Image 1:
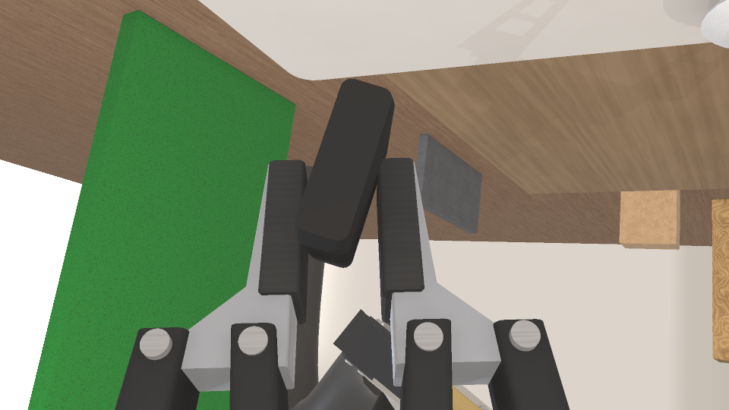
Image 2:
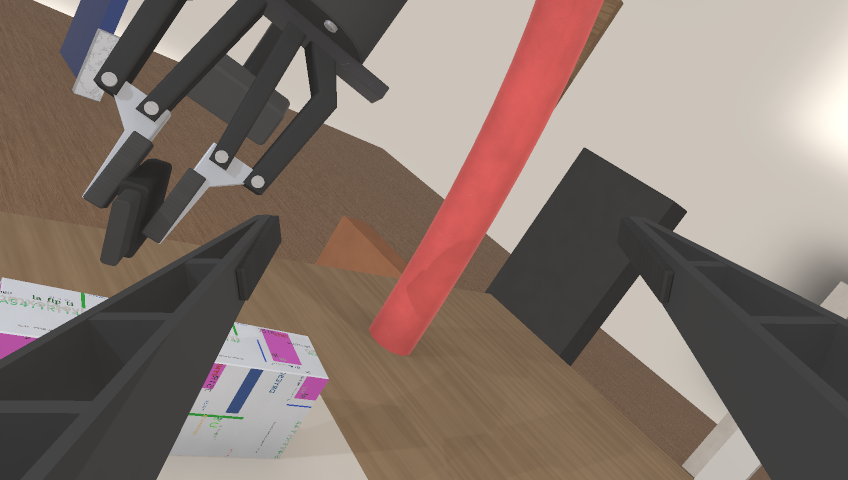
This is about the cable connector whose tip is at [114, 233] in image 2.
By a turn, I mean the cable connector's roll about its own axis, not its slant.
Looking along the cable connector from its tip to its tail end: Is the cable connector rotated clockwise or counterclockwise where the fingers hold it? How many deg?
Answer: 19° counterclockwise
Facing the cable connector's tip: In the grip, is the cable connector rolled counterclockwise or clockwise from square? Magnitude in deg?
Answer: 19° counterclockwise
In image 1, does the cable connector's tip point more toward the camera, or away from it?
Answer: Away
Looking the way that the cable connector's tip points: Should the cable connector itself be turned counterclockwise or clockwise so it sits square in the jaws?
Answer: Counterclockwise
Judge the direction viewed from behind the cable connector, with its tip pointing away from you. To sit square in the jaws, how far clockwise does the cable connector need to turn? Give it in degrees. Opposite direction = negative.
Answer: -19
